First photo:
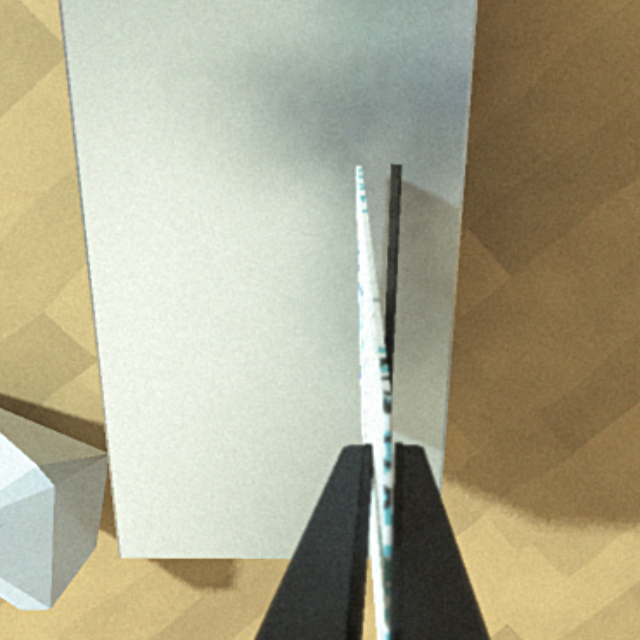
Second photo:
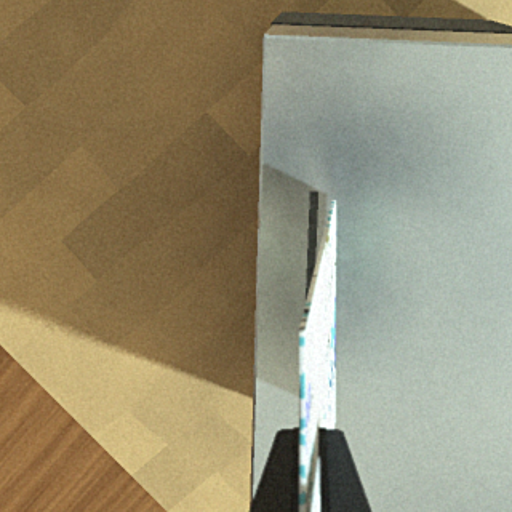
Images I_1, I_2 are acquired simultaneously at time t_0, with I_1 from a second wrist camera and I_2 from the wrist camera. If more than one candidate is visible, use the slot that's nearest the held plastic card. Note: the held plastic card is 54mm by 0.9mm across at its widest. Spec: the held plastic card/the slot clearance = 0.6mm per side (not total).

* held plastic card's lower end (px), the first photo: [361, 302]
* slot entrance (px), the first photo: [390, 302]
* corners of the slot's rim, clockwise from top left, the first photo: [391, 165], [402, 166], [390, 422], [381, 422]
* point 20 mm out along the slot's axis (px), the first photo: [390, 341]
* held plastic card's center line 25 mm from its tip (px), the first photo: [366, 360]
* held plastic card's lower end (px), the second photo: [333, 312]
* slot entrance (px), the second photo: [309, 302]
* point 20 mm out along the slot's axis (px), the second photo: [308, 337]
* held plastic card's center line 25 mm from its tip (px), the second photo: [327, 351]
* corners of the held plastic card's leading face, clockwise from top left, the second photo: [331, 205], [335, 205], [335, 414], [331, 414]
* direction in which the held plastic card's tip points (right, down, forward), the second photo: [0.09, -0.13, 0.99]
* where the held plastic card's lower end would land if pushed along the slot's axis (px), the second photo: [333, 307]
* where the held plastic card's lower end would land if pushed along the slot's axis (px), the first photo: [362, 296]

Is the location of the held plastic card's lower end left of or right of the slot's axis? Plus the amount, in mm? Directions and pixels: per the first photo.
5.7 mm left

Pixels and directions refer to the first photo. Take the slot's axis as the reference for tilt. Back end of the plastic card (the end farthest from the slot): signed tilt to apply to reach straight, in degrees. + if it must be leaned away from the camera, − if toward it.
-3°

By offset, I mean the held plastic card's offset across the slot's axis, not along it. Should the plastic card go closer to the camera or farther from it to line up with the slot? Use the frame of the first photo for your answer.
Farther

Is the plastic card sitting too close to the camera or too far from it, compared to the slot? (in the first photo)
Too close

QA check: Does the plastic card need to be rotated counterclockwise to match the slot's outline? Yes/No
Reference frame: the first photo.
No

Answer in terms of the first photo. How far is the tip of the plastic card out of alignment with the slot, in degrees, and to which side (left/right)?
4 degrees, left

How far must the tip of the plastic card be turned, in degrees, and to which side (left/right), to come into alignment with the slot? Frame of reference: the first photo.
4 degrees, right
